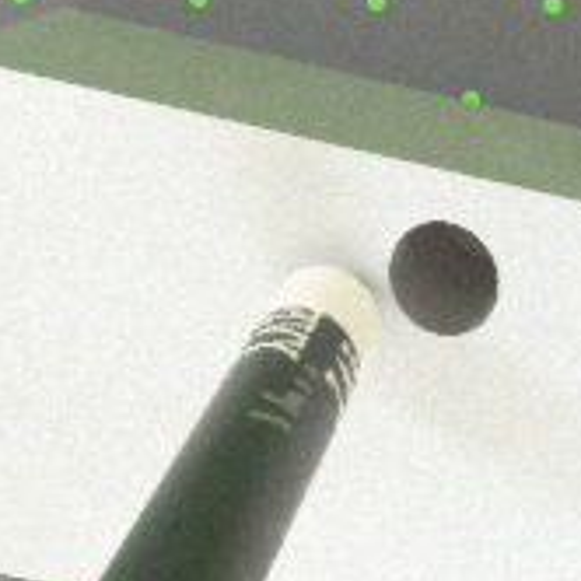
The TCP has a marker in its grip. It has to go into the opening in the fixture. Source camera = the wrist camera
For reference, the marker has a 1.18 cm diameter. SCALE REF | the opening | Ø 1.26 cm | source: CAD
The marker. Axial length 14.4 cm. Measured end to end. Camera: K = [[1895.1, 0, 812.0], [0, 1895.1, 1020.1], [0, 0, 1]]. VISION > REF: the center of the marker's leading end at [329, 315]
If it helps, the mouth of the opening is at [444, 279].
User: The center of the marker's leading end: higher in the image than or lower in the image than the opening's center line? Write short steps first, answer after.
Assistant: Leading end at [329, 315], opening at [444, 279]
Gap along the axis ≈ 2.1 mm
Pushed straight in, it lands at [333, 311]
Its miss has a component of 31.7 px toward the bottom of the picture
Scale that way ≈ 9.18 px/mm
Offset = 31.7 / 9.18 = 3.5 mm
Answer: lower
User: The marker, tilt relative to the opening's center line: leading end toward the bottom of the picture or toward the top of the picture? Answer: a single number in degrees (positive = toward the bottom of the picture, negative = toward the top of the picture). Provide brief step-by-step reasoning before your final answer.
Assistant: Leading end at [329, 315]
50 mm back along its center line: [230, 499]
If it were straight, that would be at [215, 454]
The difference has a component of 45.8 px toward the bottom of the picture
At about 10.81 px/mm, that's 45.8 / 10.81 = 4.2 mm
Its rear end leans asin(4.2 / 50) = 5° that way, so its leading end points toward the top of the picture
Answer: -5
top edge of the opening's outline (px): [437, 220]
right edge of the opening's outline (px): [499, 279]
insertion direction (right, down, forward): [0.00, -0.56, 0.83]
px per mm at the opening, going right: 8.8
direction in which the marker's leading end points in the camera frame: [-0.01, -0.63, 0.78]
